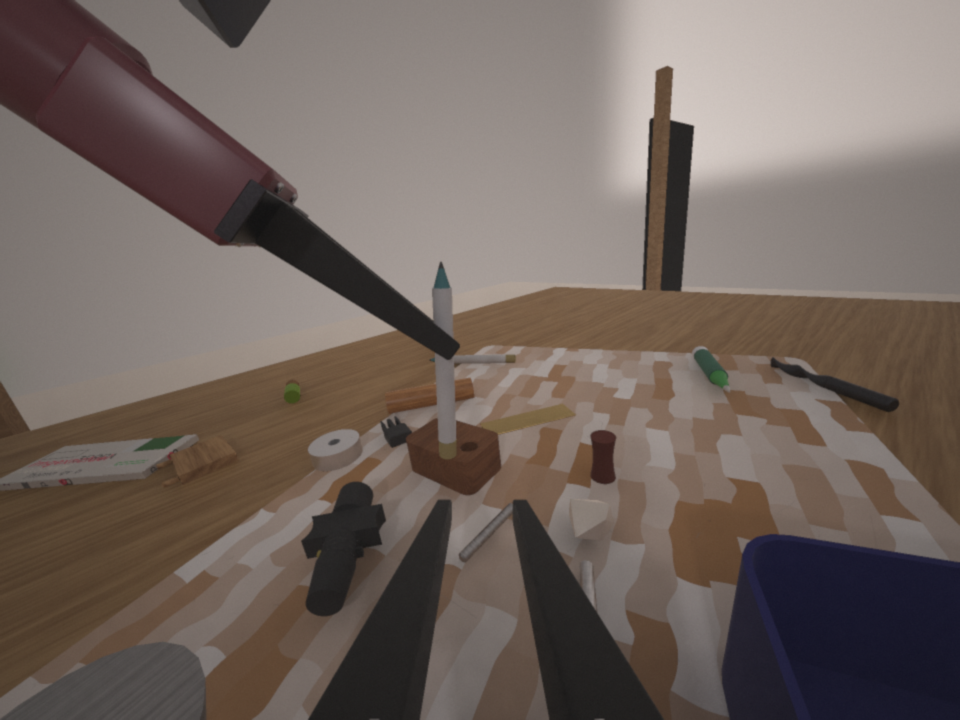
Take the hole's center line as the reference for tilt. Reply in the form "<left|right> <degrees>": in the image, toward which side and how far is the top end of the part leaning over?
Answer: right 6

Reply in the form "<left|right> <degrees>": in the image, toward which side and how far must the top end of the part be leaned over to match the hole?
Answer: left 6

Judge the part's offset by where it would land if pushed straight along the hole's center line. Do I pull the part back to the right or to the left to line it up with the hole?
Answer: right

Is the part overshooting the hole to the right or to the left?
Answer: left

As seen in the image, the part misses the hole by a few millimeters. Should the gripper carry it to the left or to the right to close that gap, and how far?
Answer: To the right, 15.1 mm

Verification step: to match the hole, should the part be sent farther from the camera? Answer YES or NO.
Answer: YES
